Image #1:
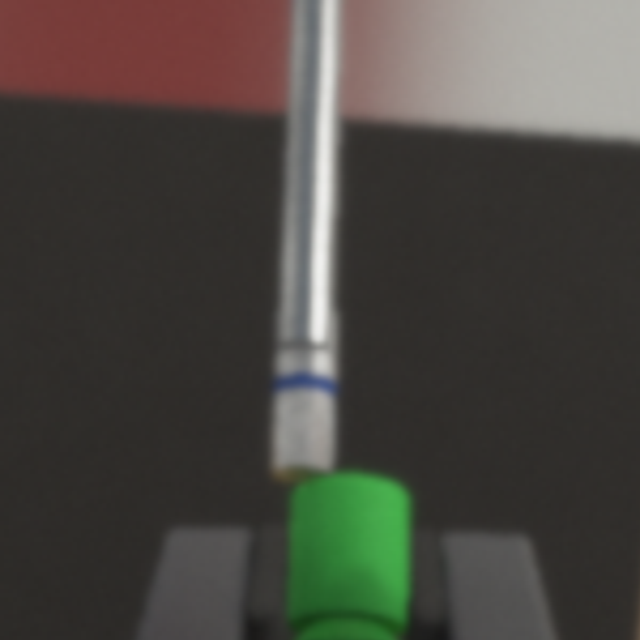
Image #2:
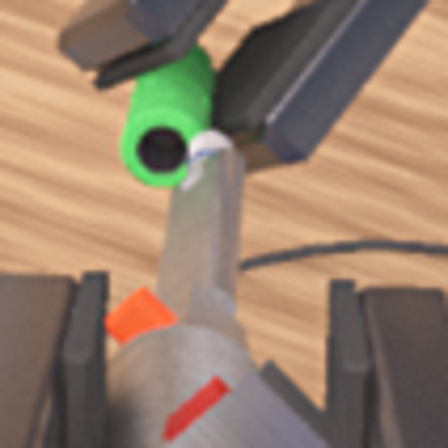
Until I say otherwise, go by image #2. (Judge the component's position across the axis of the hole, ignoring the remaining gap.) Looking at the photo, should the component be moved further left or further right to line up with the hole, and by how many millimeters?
Further left, 4 mm
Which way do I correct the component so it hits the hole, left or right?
left
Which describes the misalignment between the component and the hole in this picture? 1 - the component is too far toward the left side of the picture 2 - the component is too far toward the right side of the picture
2
